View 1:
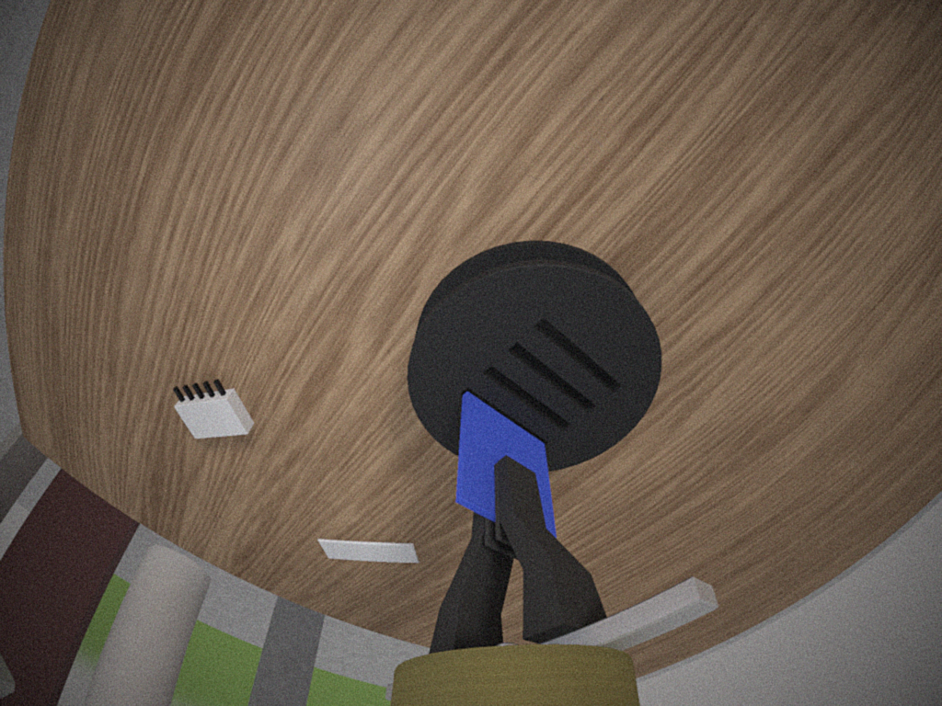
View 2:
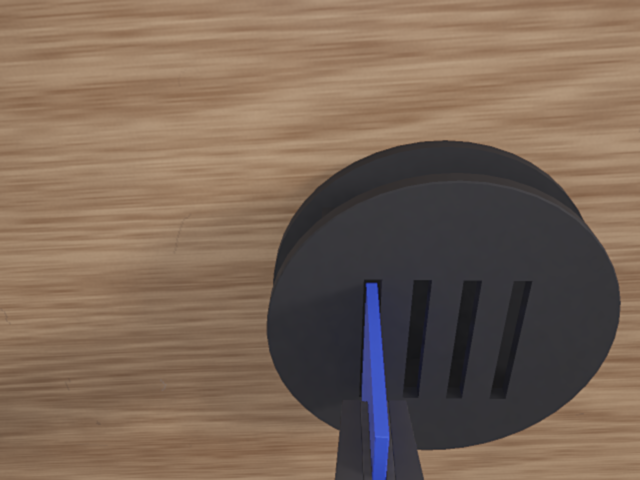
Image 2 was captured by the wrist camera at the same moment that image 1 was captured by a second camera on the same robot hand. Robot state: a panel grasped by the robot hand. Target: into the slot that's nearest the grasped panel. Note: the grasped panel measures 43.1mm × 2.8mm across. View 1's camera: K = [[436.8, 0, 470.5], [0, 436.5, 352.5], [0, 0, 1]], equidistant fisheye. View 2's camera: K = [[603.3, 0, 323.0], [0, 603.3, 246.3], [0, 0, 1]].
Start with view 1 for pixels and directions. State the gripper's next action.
It's lined up and straight, so push it straight in.
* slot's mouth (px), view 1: (506, 419)
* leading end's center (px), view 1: (505, 420)
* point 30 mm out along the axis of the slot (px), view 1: (509, 476)
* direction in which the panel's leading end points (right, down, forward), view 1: [0.03, -0.55, 0.84]
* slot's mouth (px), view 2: (369, 342)
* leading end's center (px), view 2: (368, 343)
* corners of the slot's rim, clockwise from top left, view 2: (363, 279), (382, 279), (375, 397), (359, 397)
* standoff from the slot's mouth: 0.2 mm
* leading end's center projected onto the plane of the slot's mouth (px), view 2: (368, 342)
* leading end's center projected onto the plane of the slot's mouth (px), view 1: (505, 420)
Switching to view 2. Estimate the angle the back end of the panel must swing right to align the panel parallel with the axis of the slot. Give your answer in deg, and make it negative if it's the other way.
0
